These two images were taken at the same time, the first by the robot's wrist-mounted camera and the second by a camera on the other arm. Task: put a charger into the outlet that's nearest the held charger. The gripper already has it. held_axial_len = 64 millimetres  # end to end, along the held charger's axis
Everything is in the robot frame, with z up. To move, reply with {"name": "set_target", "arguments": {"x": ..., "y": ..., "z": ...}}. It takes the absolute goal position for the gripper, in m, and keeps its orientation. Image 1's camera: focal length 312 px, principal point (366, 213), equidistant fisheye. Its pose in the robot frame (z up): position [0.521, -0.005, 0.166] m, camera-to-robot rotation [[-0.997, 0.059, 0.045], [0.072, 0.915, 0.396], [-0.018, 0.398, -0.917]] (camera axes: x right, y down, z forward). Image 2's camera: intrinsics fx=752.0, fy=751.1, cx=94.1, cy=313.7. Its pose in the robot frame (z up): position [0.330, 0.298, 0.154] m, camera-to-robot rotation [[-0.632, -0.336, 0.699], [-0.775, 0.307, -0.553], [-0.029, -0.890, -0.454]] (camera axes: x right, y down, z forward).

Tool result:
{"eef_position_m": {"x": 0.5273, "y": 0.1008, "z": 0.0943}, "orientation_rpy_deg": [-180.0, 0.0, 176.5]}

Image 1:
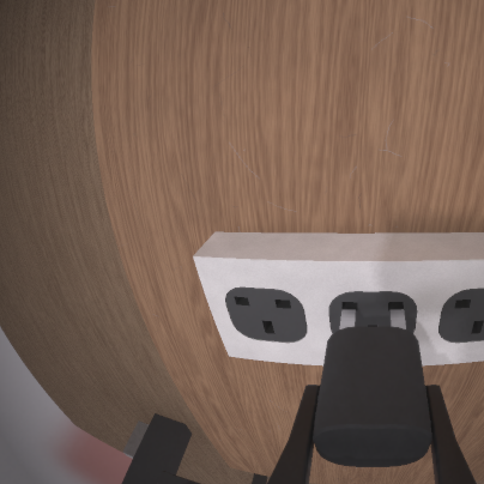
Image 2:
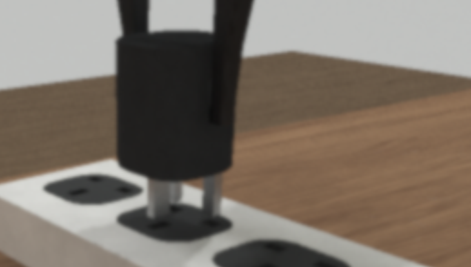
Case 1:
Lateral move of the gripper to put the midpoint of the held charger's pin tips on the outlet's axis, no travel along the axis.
{"name": "set_target", "arguments": {"x": 0.5273, "y": 0.1006, "z": 0.0943}}
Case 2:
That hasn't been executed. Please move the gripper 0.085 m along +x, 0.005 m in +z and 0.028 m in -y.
{"name": "set_target", "arguments": {"x": 0.6123, "y": 0.0728, "z": 0.0993}}
